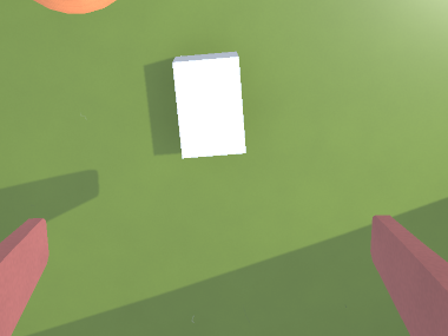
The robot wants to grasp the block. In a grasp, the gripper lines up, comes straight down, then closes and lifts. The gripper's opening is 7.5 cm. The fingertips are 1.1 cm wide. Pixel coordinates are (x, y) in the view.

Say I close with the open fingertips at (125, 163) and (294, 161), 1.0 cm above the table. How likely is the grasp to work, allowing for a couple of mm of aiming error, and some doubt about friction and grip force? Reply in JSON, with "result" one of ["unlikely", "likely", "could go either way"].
{"result": "unlikely"}
